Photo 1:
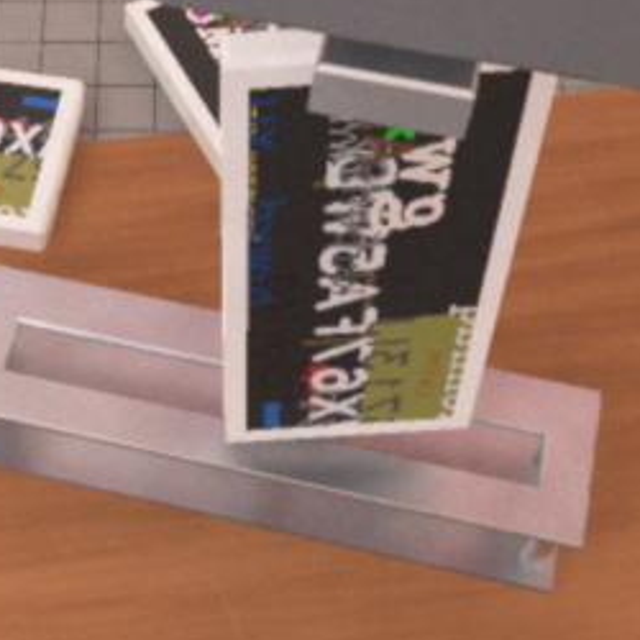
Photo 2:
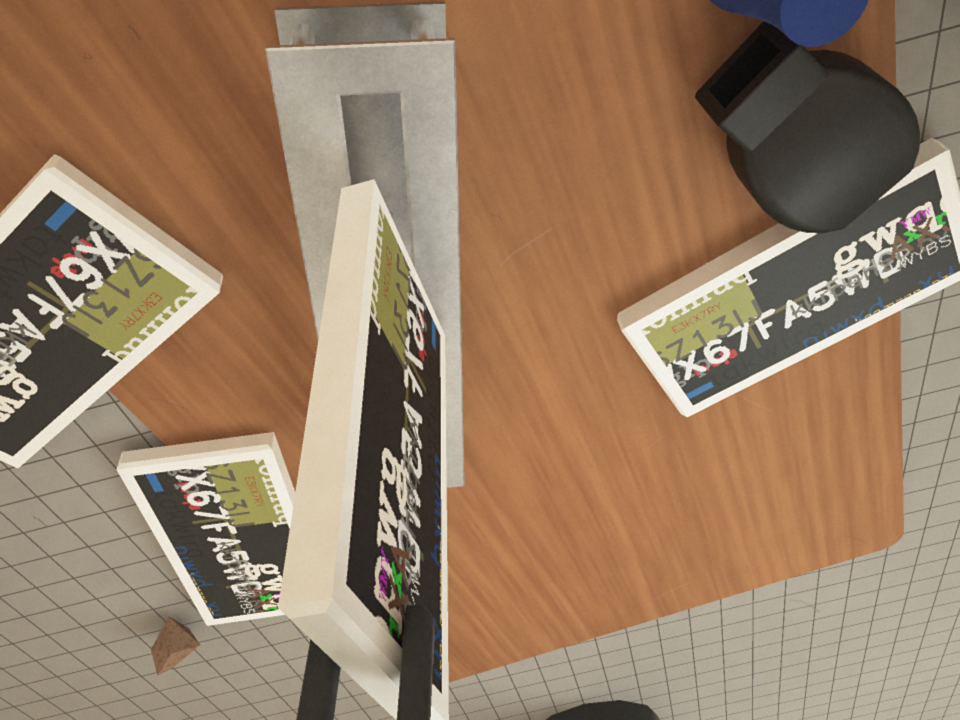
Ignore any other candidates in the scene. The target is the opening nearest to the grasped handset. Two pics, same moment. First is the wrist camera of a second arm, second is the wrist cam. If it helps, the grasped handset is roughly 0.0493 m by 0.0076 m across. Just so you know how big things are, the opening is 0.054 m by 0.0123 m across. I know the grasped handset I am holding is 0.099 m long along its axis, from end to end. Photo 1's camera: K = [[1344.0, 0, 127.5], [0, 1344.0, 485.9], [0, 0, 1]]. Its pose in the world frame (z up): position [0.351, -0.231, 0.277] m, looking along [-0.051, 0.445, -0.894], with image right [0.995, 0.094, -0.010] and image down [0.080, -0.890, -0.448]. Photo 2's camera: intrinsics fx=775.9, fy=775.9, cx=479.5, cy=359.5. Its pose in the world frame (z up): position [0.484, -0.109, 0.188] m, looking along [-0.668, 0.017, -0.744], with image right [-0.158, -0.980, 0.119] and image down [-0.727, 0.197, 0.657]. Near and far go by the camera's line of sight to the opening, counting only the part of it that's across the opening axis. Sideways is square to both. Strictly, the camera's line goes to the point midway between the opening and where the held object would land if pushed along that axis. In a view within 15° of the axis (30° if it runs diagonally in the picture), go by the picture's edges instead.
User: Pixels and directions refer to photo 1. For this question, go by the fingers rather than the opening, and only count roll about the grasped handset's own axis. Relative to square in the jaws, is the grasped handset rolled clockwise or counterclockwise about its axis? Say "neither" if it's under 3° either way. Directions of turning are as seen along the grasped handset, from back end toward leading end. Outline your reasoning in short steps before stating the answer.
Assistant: Across its leading end, its midline runs from (231, 430) to (458, 416)
Square in the fingers, that would run from (233, 404) to (458, 442)
So it's rolled about 16° counterclockwise
Final answer: Counterclockwise

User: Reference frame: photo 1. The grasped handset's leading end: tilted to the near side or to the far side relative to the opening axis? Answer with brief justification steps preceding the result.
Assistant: If it were straight, the grasped handset would be seen about 30° from end-on
It's seen about 35° from end-on
Its back end leans 35 - 30 = 5° to the far side, so its leading end points to the near side
Final answer: Near side

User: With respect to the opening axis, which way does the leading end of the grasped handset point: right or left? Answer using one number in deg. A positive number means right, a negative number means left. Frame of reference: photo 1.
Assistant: 5

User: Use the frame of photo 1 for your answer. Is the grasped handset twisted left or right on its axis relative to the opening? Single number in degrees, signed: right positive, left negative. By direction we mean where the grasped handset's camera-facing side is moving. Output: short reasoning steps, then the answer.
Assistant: Across its leading end, its midline runs from (231, 430) to (458, 416)
Matched to the opening, that would run from (233, 404) to (458, 443)
So it's rolled about 16° right
Final answer: 16
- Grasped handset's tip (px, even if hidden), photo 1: (344, 423)
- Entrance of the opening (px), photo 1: (412, 430)
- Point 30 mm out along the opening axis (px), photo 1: (440, 353)
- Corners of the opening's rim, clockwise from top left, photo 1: (290, 378), (546, 433), (539, 484), (278, 427)
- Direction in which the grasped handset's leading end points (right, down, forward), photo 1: [0.07, 0.53, 0.84]
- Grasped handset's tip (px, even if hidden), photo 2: (398, 265)
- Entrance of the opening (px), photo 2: (381, 210)
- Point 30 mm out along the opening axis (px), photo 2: (384, 288)
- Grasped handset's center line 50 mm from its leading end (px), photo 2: (389, 428)
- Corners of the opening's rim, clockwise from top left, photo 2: (339, 97), (400, 94), (414, 303), (365, 306)
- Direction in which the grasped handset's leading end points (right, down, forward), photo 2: [-0.04, -0.72, 0.69]
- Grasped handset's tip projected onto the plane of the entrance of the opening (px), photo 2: (397, 261)
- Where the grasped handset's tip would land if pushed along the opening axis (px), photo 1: (343, 427)

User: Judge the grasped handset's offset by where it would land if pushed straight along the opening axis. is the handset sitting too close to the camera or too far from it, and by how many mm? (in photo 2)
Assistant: too far from the camera, 13.9 mm
